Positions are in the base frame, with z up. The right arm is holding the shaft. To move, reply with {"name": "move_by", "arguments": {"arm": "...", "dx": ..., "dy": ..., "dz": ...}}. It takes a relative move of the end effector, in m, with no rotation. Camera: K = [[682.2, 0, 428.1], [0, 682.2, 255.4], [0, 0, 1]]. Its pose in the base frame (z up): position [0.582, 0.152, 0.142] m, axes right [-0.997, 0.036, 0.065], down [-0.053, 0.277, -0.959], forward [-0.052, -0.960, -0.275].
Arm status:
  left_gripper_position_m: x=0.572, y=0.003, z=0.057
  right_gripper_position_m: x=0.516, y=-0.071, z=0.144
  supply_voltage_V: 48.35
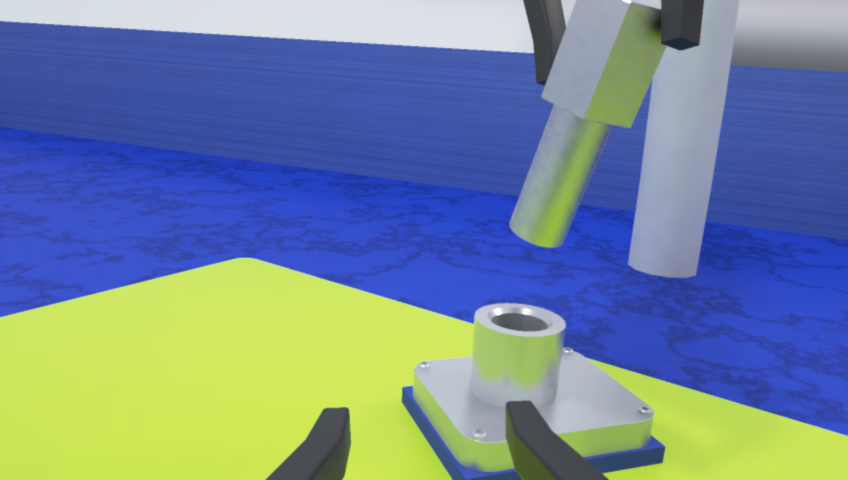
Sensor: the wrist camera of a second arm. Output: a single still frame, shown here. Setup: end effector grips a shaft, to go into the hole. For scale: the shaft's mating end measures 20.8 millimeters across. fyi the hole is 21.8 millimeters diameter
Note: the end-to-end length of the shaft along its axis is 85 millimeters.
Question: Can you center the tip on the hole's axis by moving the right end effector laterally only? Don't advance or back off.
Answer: {"name": "move_by", "arguments": {"arm": "right", "dx": 0.002, "dy": -0.005, "dz": 0.000}}
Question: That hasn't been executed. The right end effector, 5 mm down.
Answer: {"name": "move_by", "arguments": {"arm": "right", "dx": 0.000, "dy": 0.000, "dz": -0.005}}
